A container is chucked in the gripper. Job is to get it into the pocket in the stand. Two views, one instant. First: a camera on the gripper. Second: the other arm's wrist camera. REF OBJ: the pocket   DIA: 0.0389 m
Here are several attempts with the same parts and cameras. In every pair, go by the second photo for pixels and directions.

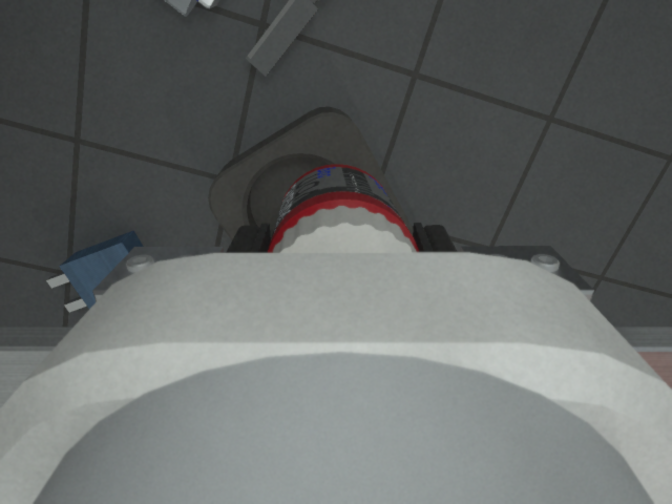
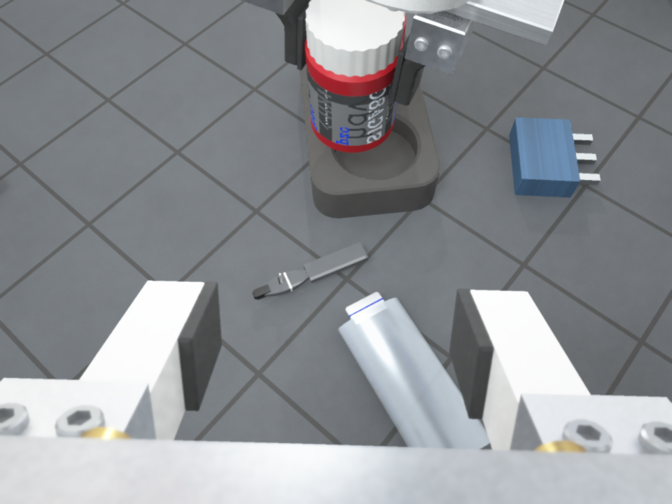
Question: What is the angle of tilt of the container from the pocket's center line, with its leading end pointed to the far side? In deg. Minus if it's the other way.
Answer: 2

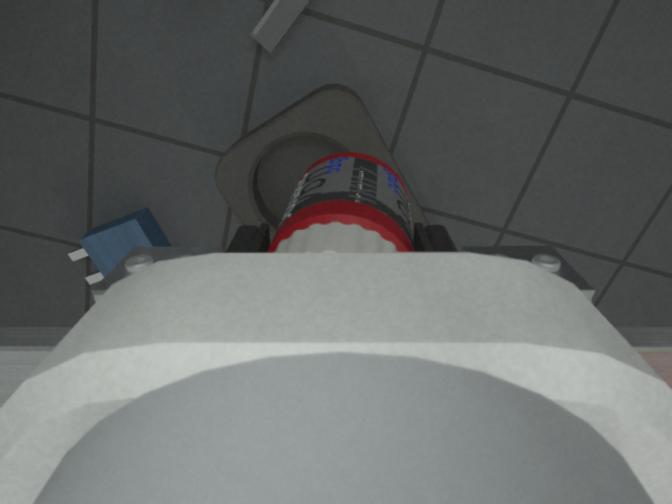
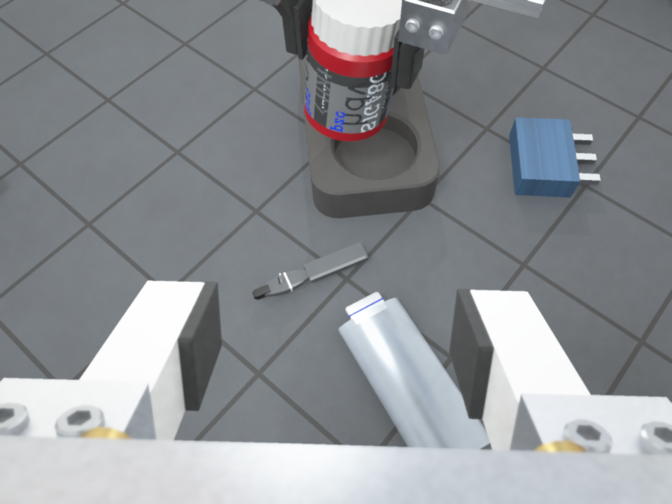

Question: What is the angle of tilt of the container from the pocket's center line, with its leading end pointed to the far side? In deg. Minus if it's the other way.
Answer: -2

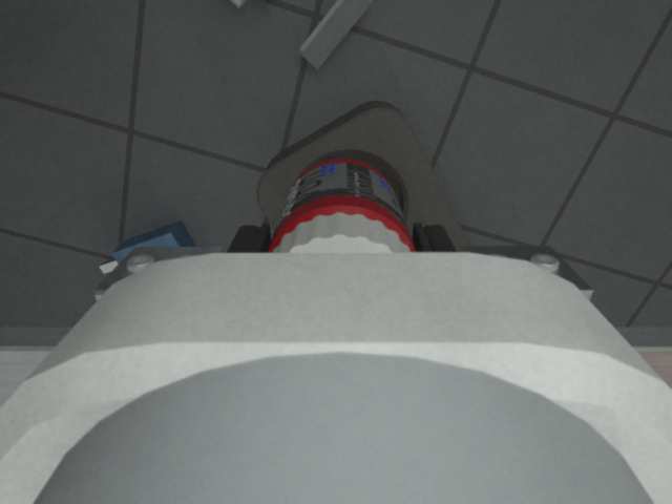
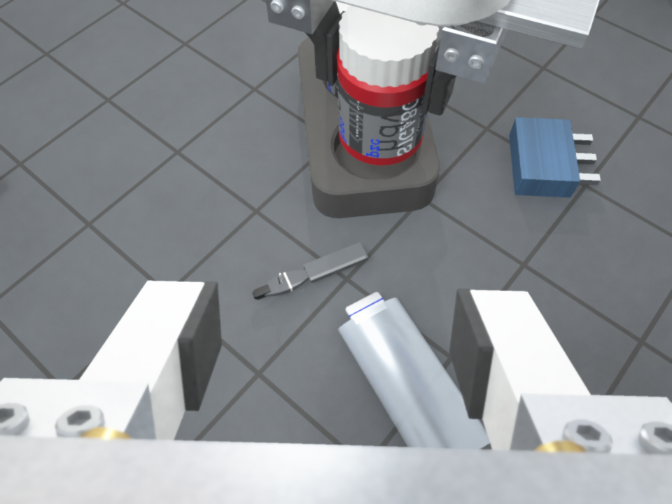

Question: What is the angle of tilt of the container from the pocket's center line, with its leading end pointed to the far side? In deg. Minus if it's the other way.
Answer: 0

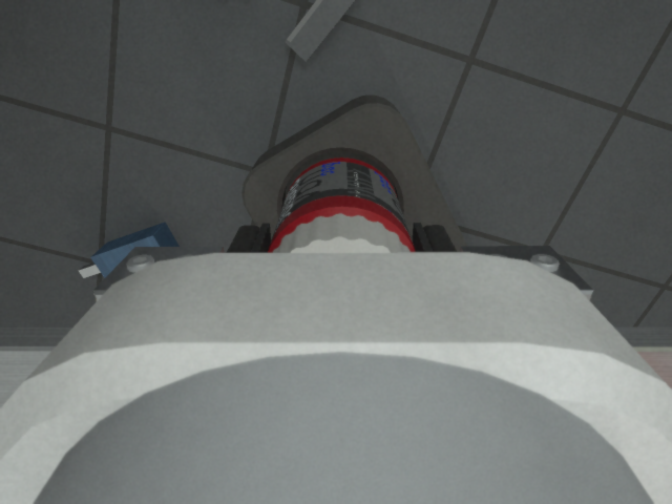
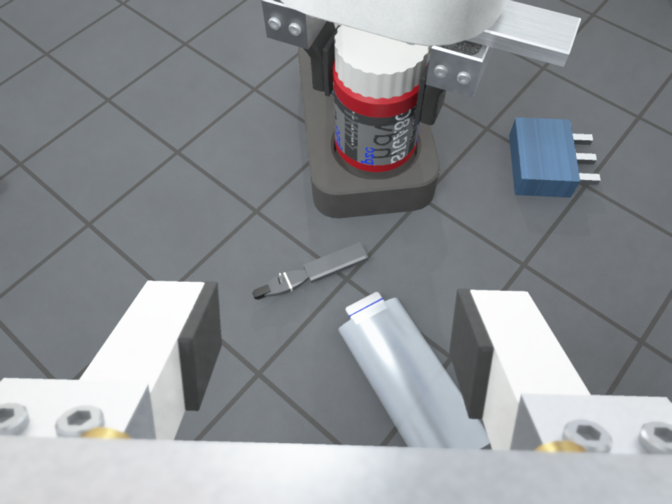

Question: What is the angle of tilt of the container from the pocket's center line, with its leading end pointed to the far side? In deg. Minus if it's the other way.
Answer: 0
